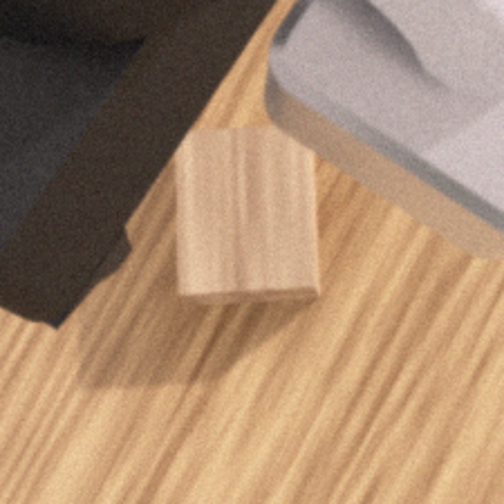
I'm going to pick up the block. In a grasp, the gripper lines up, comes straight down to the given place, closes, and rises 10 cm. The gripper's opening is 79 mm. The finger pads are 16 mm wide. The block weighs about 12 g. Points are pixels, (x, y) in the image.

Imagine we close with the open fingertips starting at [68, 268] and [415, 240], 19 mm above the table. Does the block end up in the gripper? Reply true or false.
false
